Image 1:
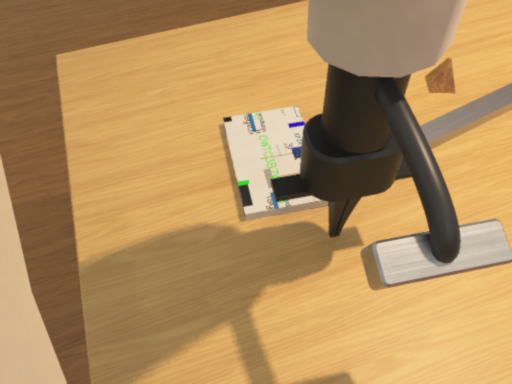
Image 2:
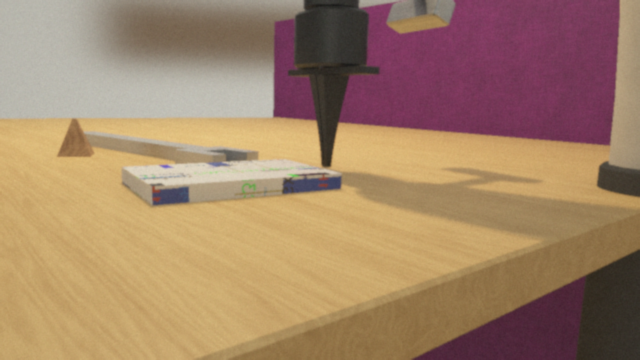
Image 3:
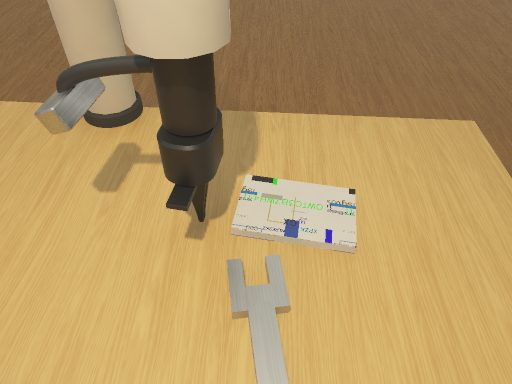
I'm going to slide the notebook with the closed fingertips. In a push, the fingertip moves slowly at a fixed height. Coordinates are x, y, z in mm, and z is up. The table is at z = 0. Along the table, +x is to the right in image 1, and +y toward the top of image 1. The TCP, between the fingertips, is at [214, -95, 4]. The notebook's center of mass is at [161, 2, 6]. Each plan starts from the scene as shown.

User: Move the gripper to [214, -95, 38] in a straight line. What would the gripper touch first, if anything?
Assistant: Nothing

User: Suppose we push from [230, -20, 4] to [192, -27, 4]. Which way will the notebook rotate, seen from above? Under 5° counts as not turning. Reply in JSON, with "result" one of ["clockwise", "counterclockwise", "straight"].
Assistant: {"result": "clockwise"}

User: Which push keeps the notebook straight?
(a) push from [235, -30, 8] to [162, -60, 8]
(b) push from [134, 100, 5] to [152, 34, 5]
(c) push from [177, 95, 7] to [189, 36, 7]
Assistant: (b)

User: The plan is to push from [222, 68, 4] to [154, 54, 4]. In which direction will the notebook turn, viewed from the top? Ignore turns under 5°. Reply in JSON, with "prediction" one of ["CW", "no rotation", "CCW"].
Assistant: {"prediction": "CCW"}

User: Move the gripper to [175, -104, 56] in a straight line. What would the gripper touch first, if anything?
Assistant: Nothing
